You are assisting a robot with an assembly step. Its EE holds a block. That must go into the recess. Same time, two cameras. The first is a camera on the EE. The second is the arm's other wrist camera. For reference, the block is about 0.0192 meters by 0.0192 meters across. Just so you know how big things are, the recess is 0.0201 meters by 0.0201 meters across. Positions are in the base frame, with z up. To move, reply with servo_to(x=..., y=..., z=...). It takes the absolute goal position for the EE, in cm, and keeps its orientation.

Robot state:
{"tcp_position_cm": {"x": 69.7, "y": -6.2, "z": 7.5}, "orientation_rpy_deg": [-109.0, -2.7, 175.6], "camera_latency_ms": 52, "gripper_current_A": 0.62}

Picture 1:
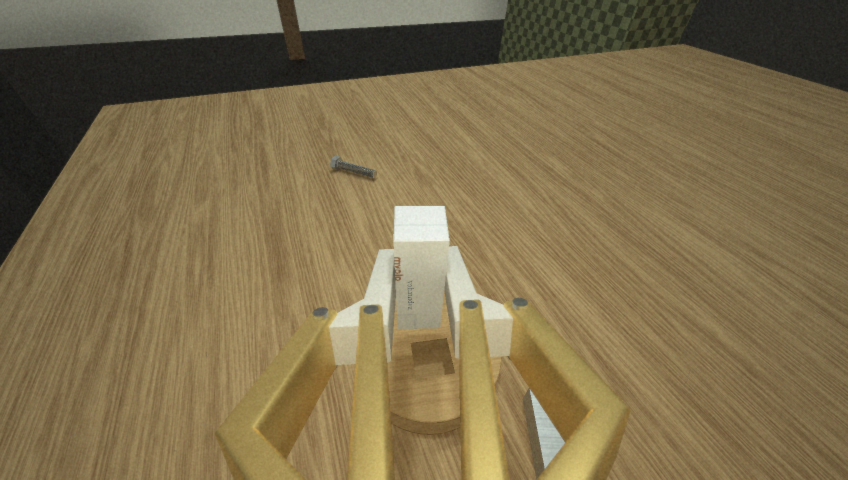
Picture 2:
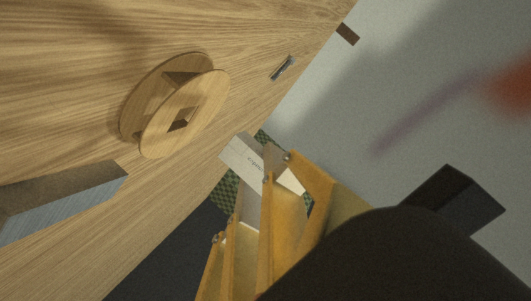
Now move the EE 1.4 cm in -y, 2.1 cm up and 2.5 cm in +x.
servo_to(x=72.2, y=-7.6, z=9.6)
